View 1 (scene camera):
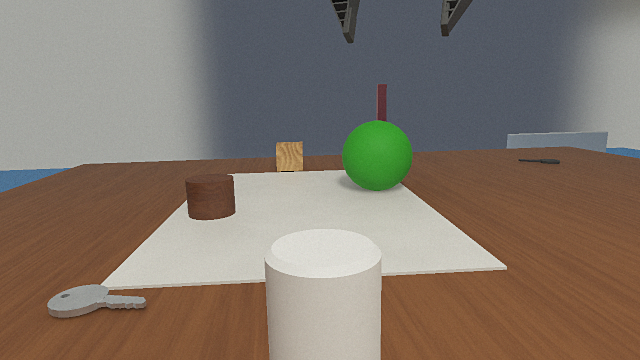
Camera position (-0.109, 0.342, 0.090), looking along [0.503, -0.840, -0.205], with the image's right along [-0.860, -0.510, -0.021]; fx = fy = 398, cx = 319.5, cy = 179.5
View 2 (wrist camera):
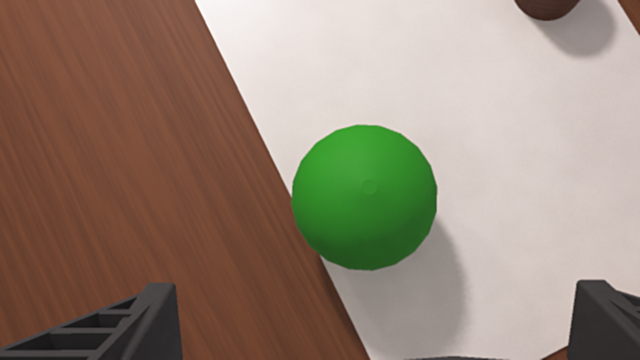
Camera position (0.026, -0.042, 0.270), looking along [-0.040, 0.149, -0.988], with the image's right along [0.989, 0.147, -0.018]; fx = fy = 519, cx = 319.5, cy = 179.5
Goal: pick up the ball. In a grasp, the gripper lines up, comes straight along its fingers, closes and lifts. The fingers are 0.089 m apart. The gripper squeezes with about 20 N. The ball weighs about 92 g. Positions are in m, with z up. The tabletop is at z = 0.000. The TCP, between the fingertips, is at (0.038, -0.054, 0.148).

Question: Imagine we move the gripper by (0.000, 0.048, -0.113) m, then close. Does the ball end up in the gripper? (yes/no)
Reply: yes

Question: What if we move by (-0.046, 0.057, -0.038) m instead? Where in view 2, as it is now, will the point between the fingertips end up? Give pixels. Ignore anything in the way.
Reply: (245, 105)

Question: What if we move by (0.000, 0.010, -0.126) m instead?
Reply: (354, 269)
